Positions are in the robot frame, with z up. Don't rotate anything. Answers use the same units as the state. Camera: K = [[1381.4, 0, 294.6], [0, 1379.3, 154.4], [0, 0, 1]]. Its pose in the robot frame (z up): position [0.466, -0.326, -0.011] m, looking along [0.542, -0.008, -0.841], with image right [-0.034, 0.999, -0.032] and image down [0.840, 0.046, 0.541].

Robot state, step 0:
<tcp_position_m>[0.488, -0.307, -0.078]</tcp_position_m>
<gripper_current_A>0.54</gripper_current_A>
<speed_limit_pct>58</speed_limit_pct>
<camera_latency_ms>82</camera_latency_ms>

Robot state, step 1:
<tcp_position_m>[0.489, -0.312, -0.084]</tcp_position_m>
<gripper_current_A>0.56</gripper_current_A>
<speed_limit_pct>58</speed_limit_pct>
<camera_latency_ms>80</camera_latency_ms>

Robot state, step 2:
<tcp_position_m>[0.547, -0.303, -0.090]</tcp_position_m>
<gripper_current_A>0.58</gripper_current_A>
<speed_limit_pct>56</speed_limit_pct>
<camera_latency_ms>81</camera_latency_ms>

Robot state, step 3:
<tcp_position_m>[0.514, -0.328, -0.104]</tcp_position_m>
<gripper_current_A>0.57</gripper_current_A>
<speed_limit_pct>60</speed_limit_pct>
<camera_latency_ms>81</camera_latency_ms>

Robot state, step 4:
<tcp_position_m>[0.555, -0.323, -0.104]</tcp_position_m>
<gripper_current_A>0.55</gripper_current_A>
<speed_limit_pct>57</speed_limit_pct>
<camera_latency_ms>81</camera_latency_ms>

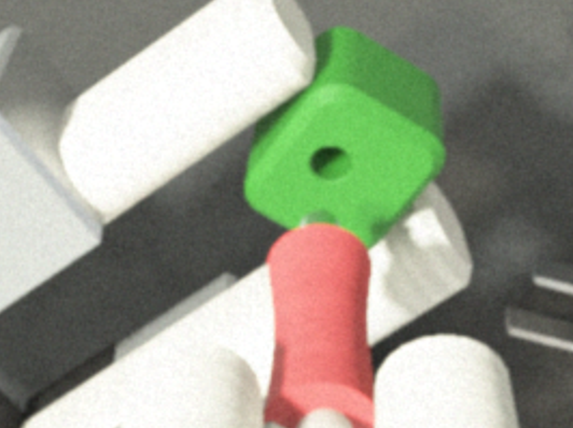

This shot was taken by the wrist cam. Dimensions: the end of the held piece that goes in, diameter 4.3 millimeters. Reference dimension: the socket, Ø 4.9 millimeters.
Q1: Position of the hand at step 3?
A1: [0.514, -0.328, -0.104]
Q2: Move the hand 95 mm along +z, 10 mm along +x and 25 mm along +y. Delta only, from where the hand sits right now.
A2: [0.010, 0.025, 0.095]
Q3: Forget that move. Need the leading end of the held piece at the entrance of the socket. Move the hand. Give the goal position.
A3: [0.555, -0.322, -0.115]
